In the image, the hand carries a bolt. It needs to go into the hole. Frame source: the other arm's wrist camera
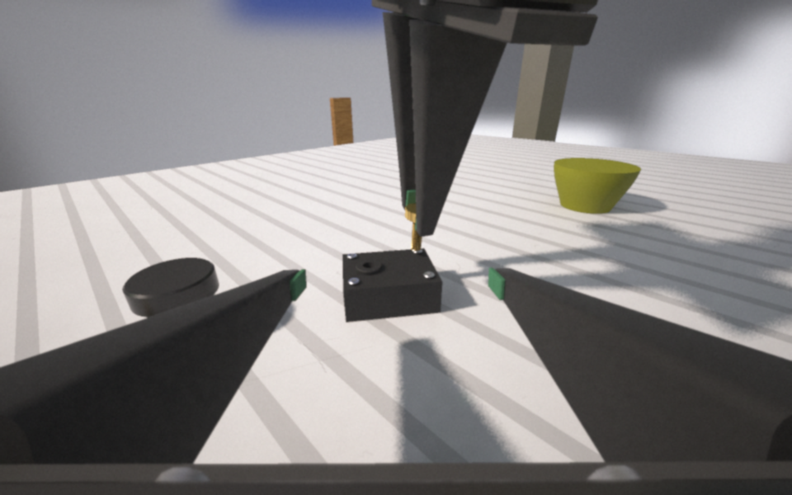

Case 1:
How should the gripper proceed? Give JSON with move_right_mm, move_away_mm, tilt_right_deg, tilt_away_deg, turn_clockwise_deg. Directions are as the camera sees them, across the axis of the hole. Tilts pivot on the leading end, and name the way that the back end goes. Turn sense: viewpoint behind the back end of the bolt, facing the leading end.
{"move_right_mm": -25.5, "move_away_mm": -14.7, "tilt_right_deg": -2, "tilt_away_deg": 6, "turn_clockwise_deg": 0}
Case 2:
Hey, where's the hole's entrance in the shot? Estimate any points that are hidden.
(368, 265)
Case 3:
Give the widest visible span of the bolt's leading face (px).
10 px
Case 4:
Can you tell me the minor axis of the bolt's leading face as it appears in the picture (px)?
5 px
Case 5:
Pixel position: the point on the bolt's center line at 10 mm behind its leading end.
(417, 233)
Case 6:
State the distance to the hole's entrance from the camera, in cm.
17.1 cm
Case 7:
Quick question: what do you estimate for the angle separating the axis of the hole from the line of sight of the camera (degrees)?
61°
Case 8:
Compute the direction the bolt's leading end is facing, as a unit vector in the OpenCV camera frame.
[-0.03, 0.85, 0.53]
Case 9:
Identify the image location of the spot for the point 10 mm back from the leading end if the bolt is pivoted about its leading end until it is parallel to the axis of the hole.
(416, 232)
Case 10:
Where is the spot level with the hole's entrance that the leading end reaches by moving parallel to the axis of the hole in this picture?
(415, 252)
